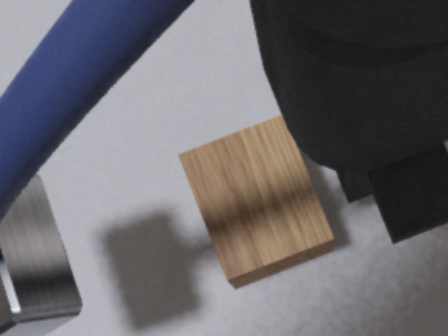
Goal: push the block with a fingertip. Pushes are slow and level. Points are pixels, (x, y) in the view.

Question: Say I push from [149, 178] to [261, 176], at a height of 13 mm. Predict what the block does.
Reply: It slides, and turns clockwise by about 25° (seen from above).
